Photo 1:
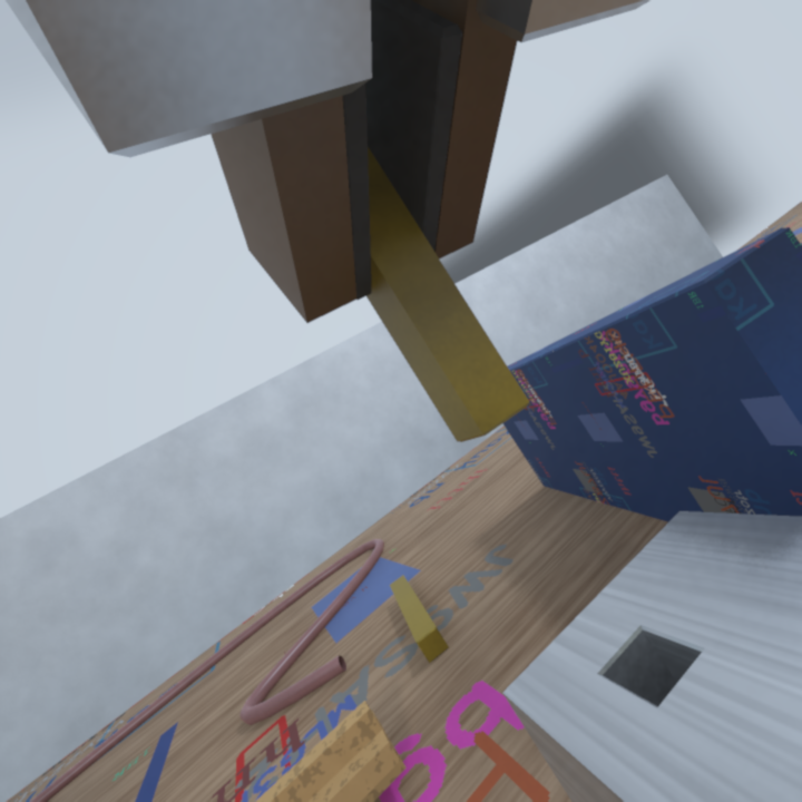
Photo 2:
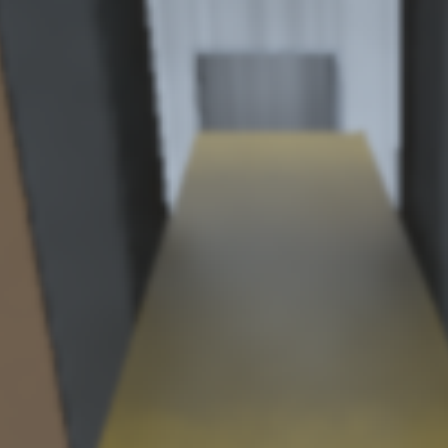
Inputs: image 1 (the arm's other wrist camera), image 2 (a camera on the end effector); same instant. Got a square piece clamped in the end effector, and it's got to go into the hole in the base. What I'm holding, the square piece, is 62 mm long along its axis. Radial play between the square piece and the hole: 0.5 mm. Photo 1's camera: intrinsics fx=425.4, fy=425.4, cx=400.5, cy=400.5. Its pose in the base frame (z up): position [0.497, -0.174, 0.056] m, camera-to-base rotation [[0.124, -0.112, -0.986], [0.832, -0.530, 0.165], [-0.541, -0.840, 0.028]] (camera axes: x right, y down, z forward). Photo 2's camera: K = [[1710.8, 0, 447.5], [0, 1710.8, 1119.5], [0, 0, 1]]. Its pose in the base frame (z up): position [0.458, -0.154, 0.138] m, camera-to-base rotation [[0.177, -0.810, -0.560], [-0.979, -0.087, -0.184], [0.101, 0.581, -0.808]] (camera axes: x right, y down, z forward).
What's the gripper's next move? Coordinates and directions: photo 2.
It's lined up and straight, so slide it straight in.
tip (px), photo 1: (493, 424)
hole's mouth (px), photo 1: (648, 661)
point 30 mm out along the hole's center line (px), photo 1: (514, 456)
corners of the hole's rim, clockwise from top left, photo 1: (641, 627), (700, 649), (656, 704), (600, 672)
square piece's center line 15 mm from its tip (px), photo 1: (430, 324)
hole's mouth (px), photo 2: (270, 134)
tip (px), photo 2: (284, 223)
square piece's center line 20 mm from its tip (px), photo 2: (288, 307)
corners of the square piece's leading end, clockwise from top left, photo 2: (196, 130), (363, 130), (367, 311), (209, 313)
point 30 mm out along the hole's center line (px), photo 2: (281, 205)
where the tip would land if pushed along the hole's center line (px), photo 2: (271, 137)
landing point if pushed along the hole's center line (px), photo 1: (647, 661)
